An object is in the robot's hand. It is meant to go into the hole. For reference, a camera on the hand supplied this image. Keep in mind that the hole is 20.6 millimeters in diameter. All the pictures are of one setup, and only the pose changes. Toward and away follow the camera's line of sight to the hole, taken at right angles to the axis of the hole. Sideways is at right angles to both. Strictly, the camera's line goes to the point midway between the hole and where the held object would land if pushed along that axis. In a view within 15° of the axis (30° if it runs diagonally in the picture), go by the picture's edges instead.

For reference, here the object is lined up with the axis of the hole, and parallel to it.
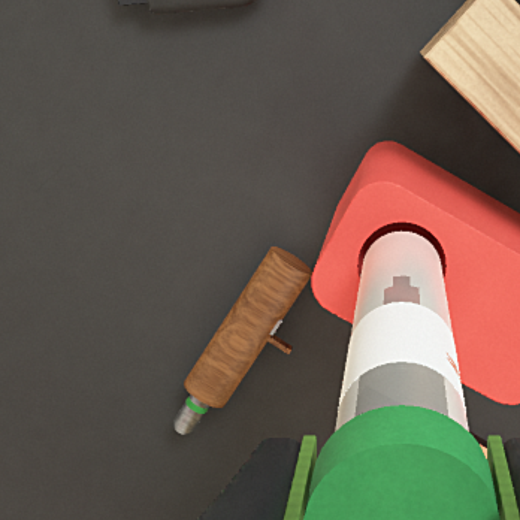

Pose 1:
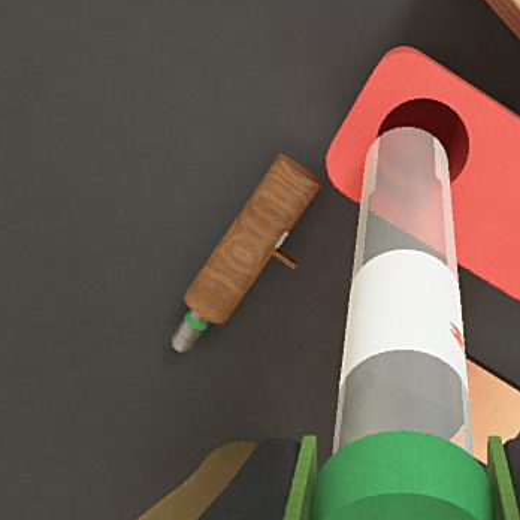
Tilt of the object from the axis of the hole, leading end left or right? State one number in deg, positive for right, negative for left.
1
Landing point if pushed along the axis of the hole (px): (406, 163)
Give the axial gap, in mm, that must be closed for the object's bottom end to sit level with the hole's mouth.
Unclear from nearly end-on: probably 0 to 12 mm. A look from the side would settle it.

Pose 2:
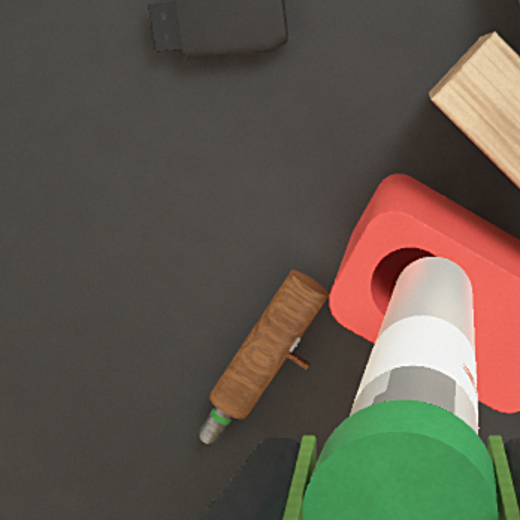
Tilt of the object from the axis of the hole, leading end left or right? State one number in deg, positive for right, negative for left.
3
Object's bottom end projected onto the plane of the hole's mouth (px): (431, 270)
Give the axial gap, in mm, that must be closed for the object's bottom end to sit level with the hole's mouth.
Unclear from nearly end-on: probably 10 to 35 mm. A look from the side would settle it.

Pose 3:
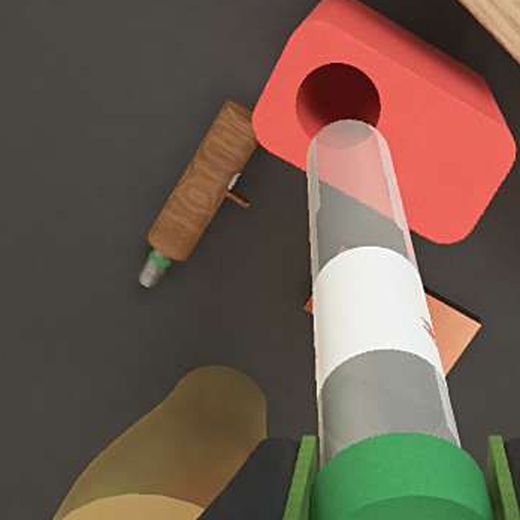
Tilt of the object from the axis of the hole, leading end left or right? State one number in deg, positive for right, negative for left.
-6
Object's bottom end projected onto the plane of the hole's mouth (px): (354, 129)
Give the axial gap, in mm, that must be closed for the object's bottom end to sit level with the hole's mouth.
Unclear from nearly end-on: probably 14 to 38 mm. A look from the side would settle it.

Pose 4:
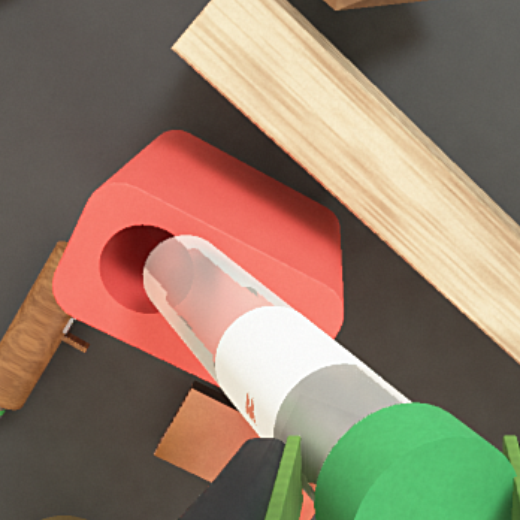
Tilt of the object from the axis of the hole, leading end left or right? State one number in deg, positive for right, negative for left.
-17
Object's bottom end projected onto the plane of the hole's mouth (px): (187, 268)
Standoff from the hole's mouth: 5 mm

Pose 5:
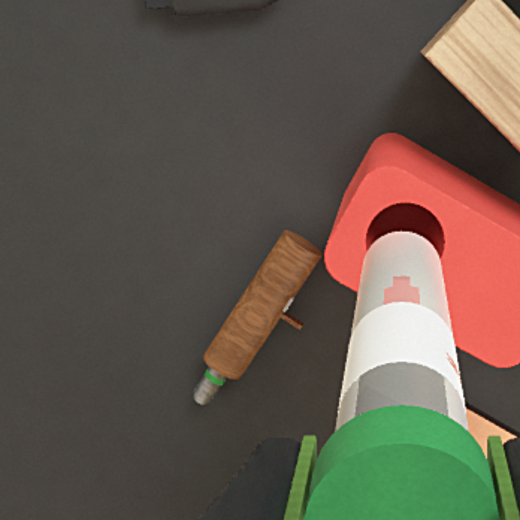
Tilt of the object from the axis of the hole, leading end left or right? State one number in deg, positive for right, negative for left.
0
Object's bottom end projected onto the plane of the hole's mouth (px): (401, 240)
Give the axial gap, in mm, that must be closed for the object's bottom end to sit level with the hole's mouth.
Unclear from nearly end-on: probably 15 to 40 mm. A look from the side would settle it.

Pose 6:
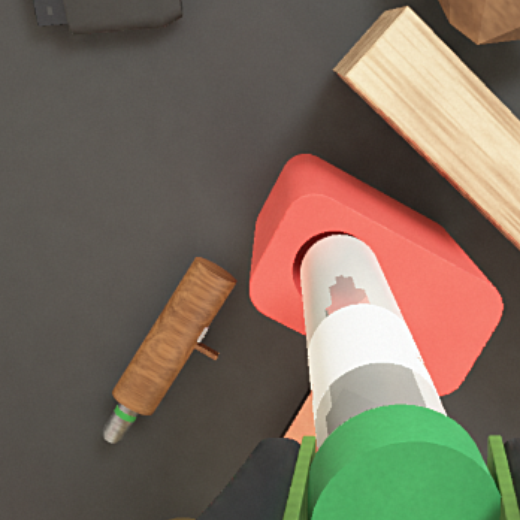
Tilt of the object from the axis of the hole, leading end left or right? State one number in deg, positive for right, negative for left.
0
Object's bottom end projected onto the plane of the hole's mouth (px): (334, 253)
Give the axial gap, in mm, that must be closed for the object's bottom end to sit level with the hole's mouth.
Unclear from nearly end-on: probably 5 to 29 mm. A look from the side would settle it.

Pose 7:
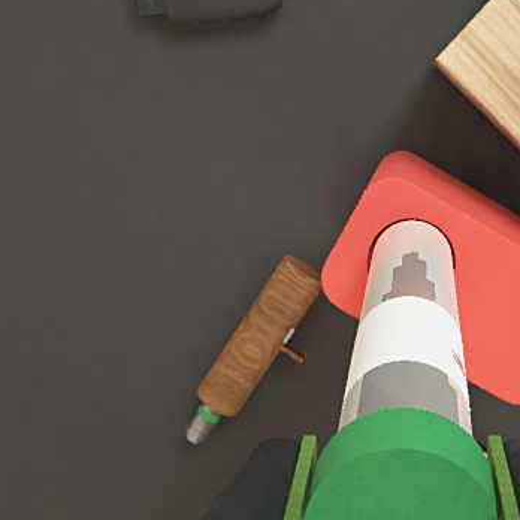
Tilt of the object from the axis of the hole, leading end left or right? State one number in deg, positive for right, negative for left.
0
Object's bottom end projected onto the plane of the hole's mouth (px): (412, 255)
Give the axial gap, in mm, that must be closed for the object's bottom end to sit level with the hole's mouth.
Unclear from nearly end-on: probably 0 to 13 mm. A look from the side would settle it.
